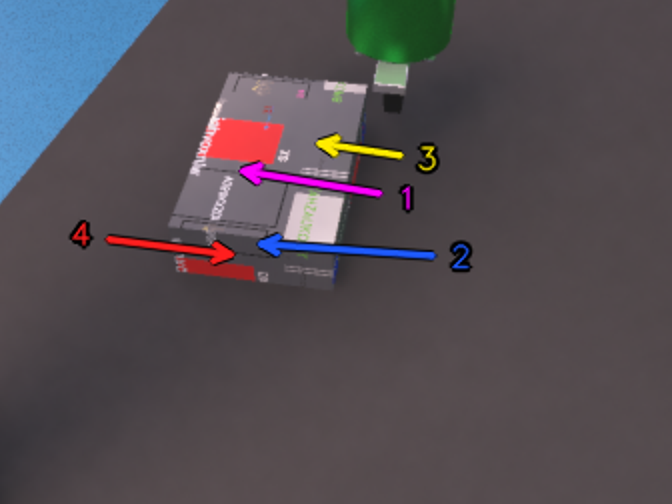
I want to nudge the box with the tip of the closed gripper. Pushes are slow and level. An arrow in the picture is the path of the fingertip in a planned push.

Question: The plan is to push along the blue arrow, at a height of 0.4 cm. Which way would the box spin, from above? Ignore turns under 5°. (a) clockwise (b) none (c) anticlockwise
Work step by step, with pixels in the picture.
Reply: The push goes from (432, 255) to (261, 244).
In the picture, it goes mostly left.
The center of mass is at (277, 172). Projected to the push's height, it's at (278, 189).
The push's line passes below the center of mass.
Pushing left, below the center of mass, turns it clockwise.
Answer: a
